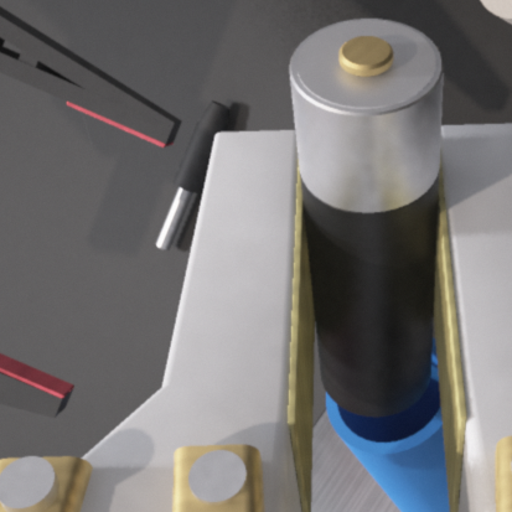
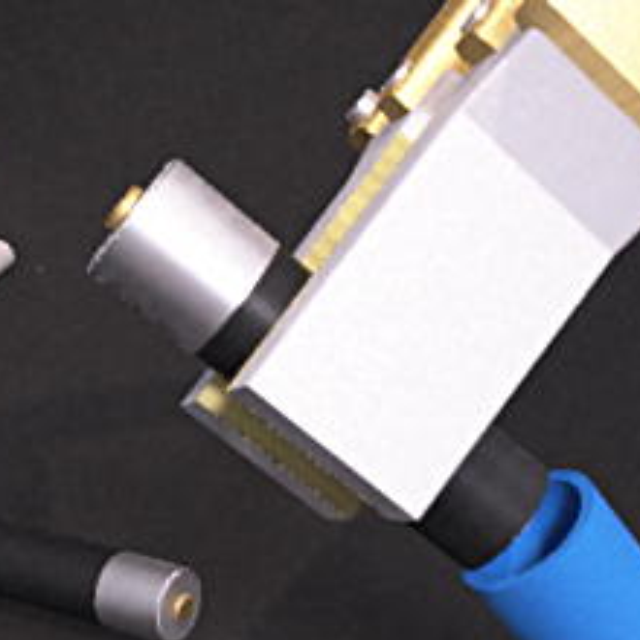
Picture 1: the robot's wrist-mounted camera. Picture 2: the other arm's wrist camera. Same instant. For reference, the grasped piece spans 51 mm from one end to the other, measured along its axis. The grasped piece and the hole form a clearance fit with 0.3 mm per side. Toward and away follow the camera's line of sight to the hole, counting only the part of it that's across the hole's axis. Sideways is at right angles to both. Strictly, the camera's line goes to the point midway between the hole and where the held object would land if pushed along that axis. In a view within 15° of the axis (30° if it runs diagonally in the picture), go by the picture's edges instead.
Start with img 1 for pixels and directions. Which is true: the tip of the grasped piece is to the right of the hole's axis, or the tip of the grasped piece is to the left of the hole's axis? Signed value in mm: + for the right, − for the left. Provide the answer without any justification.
-0.3
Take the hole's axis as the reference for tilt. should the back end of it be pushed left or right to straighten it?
left
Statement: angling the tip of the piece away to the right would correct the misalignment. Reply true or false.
true
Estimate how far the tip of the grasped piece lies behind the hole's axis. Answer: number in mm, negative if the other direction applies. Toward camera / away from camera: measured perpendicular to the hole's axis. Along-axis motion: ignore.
1.6
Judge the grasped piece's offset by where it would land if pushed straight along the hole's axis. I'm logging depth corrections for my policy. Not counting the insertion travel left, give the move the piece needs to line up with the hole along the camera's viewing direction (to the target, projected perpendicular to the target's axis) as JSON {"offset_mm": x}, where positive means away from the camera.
{"offset_mm": -1.6}
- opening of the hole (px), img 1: [390, 388]
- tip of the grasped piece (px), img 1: [375, 370]
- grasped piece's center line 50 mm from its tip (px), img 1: [366, 61]
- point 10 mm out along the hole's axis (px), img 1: [367, 353]
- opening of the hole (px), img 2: [525, 528]
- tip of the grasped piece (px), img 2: [508, 521]
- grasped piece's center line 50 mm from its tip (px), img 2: [129, 212]
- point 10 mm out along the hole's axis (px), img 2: [475, 468]
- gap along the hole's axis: 3.0 mm
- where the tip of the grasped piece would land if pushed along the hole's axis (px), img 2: [522, 539]
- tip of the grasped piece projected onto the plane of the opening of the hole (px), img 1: [382, 380]
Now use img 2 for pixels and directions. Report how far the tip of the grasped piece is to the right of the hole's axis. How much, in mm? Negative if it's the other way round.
-1.0
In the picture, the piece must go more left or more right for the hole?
More right
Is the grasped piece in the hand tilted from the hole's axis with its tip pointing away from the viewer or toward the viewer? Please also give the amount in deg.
toward, 14 degrees
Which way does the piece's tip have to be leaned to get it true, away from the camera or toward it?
Away
